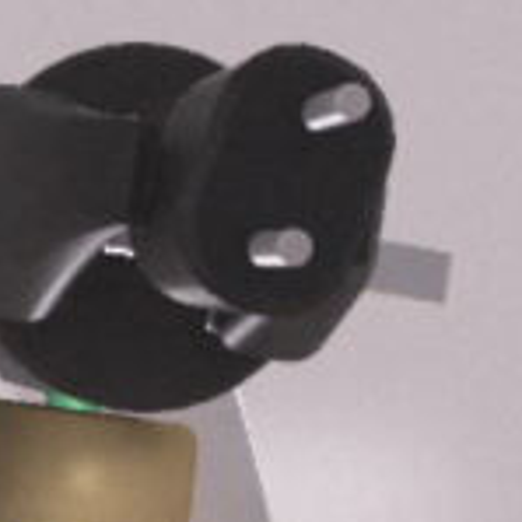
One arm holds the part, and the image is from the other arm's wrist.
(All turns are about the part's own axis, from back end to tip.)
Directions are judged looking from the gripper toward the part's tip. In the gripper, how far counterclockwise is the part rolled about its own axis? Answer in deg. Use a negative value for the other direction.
13
